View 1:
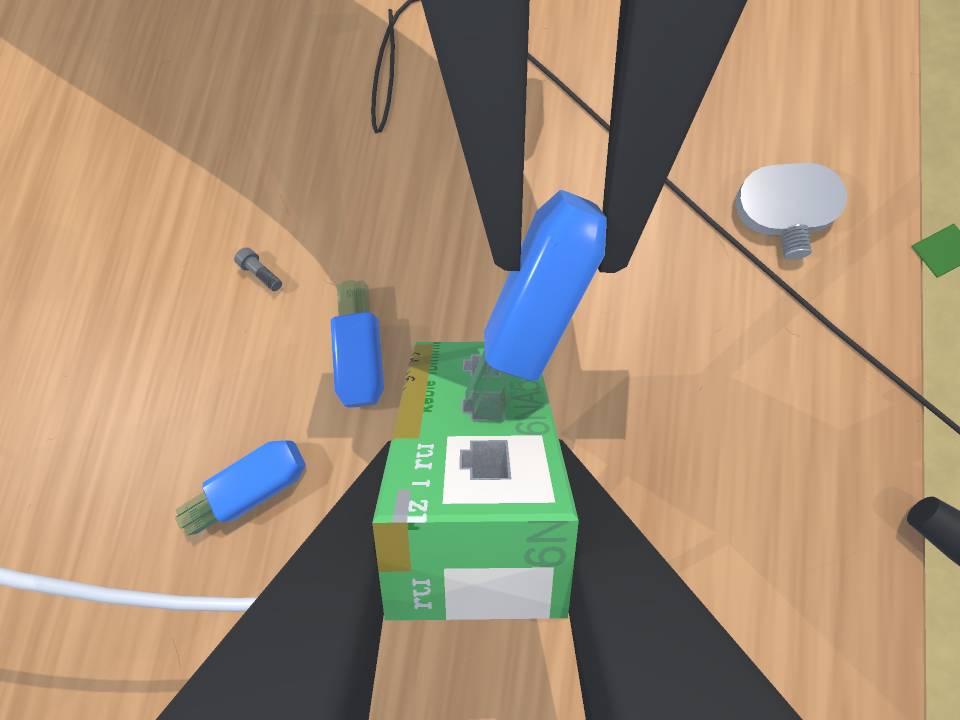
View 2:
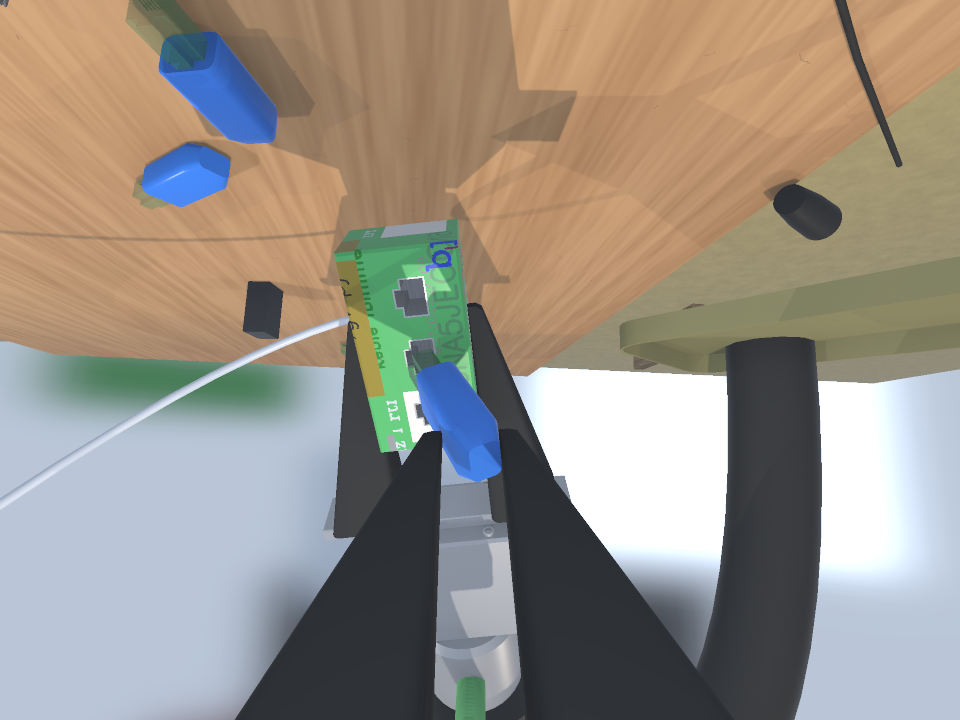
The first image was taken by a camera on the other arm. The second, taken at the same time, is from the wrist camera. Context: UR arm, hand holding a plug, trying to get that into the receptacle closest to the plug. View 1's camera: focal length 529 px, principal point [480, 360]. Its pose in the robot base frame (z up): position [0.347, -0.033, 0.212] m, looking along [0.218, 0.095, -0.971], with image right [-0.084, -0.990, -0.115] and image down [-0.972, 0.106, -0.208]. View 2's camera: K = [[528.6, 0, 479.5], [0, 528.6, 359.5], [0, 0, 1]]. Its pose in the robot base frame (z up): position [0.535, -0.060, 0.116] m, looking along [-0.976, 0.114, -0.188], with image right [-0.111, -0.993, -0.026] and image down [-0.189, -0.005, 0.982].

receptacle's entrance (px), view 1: [487, 405]
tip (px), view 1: [486, 404]
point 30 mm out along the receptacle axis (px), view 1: [487, 290]
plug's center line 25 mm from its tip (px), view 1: [527, 318]
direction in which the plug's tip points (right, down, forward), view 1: [-0.35, 0.80, 0.49]
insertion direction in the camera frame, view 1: [0.00, 0.89, 0.46]
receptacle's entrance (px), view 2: [423, 356]
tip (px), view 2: [423, 365]
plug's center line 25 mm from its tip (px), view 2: [449, 405]
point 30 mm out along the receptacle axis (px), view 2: [417, 405]
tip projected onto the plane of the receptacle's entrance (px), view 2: [424, 363]
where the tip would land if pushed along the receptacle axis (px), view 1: [486, 410]

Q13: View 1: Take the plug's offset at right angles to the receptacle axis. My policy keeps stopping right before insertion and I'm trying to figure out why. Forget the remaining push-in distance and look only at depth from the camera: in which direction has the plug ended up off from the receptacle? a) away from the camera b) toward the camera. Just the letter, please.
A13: b

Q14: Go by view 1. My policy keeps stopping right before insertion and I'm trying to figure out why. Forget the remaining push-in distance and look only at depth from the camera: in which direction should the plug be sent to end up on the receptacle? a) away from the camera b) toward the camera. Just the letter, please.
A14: a

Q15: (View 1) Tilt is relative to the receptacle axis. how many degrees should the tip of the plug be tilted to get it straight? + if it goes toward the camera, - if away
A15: +4°

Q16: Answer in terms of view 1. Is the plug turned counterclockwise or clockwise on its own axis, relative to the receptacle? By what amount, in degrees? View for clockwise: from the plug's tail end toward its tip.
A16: 1 deg counterclockwise

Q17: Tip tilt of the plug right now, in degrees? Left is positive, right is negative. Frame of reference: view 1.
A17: +21°

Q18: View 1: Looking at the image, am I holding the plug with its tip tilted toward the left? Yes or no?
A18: Yes
